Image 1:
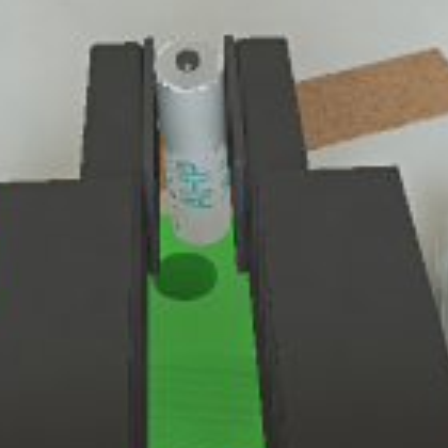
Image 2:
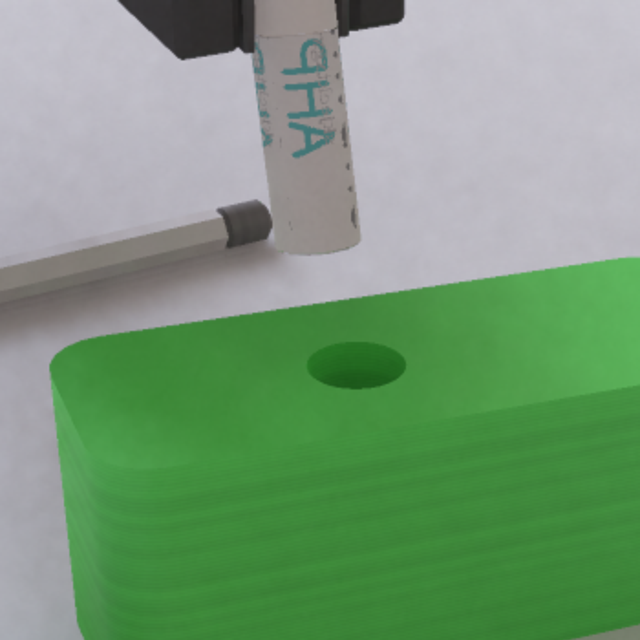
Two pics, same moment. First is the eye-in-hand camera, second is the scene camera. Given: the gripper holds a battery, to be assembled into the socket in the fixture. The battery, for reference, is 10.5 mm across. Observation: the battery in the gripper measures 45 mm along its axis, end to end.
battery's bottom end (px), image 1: (201, 221)
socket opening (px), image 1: (184, 275)
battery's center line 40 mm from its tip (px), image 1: (189, 80)
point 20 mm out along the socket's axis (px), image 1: (180, 198)
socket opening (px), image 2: (356, 365)
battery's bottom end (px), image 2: (318, 246)
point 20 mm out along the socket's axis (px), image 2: (352, 221)
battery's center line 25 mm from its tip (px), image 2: (294, 40)
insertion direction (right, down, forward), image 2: [-0.07, 0.84, 0.54]
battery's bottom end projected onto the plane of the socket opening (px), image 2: (322, 363)
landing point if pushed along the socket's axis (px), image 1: (203, 284)
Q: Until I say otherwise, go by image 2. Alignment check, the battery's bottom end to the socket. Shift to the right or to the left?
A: right
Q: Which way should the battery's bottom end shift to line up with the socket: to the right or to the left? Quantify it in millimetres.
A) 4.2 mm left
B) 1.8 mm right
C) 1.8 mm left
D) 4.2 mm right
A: D
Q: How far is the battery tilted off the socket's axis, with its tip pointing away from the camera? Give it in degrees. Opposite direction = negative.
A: -13
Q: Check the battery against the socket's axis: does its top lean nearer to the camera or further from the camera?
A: further
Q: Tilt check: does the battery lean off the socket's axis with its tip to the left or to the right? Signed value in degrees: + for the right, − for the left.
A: 5
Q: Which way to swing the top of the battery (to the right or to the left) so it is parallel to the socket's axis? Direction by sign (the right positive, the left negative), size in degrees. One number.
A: 5
